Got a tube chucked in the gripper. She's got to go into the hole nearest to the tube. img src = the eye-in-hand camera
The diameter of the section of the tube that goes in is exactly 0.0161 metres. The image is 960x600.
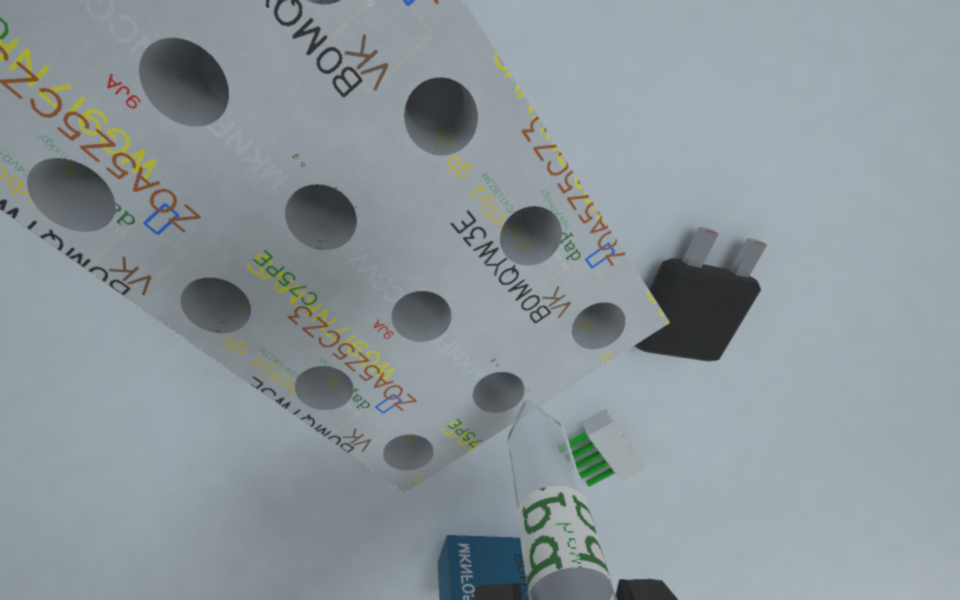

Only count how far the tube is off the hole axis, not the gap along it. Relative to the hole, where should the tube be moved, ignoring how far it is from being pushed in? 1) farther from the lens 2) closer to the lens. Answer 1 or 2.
1
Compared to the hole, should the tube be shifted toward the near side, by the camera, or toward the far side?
Toward the far side, 4.0 mm.
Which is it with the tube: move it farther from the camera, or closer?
Move it farther from the camera, 4.0 mm.
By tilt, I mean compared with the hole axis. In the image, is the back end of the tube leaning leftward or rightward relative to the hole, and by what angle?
Leftward, 4°
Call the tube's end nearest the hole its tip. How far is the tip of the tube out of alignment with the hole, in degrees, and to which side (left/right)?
4 degrees, right
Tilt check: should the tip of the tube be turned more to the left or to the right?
left
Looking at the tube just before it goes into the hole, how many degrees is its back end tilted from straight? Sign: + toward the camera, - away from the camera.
+4°
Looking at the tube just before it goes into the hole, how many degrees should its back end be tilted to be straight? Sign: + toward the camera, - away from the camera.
-4°
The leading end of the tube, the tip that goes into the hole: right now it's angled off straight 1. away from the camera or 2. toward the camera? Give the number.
1
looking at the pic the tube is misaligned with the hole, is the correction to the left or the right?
to the left
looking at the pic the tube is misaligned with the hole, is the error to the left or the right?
to the right
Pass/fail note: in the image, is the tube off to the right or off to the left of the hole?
Off to the right
